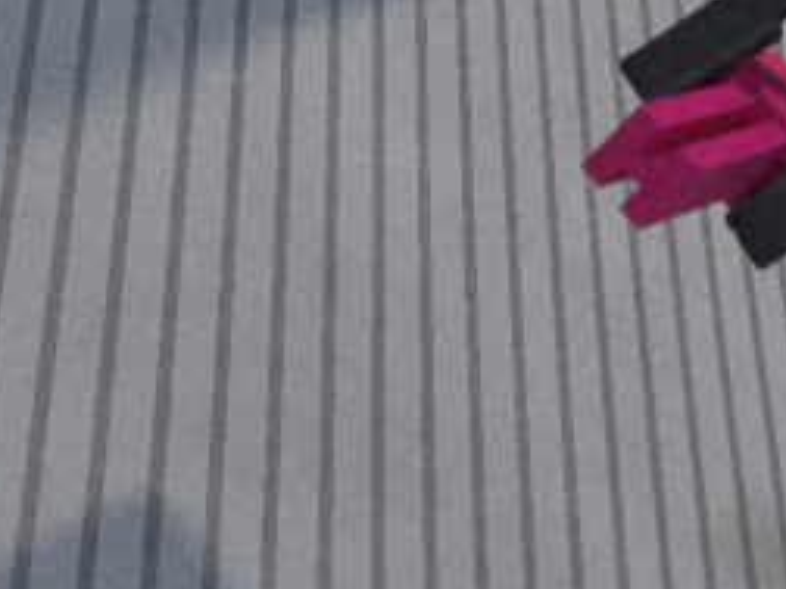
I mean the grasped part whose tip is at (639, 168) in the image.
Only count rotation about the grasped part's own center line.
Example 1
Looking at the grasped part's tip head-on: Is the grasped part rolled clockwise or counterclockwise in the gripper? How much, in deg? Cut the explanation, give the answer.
8° counterclockwise

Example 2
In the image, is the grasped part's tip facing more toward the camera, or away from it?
toward
